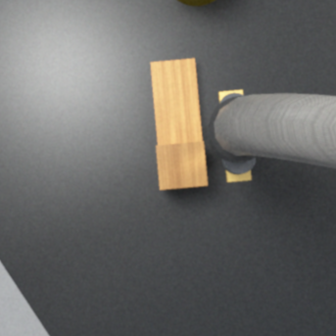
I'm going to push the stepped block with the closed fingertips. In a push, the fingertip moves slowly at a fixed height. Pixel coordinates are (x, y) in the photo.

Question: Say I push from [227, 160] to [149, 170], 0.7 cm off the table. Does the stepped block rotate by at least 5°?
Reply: Yes.

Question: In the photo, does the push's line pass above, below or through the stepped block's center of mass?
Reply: Below it

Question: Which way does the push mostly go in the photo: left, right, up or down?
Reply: left
